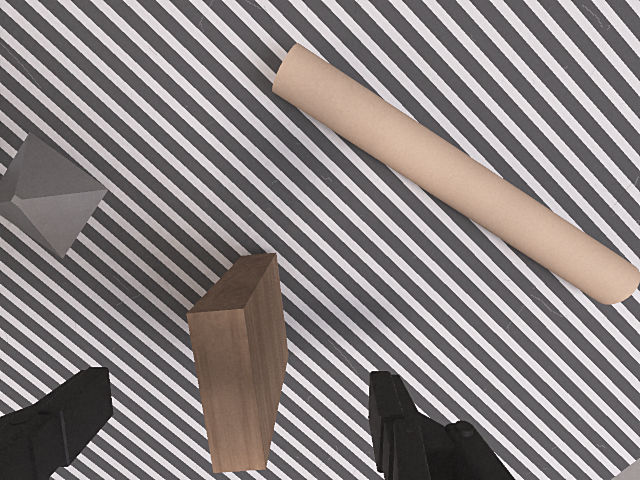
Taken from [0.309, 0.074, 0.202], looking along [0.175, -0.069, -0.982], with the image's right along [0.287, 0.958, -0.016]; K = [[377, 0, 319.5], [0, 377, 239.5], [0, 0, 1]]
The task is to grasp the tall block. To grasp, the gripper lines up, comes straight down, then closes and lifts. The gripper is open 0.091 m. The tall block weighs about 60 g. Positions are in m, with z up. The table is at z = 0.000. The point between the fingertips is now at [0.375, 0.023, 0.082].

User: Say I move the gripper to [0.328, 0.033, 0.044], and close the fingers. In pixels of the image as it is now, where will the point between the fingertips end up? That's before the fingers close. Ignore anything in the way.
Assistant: [245, 240]

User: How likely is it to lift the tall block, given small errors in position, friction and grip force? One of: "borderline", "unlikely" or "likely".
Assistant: unlikely

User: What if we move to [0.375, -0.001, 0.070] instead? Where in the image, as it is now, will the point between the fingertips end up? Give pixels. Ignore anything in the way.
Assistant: [187, 390]

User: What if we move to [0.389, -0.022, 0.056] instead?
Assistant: [166, 411]

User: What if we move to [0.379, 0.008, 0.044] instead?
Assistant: [229, 361]

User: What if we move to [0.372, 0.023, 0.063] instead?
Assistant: [248, 359]
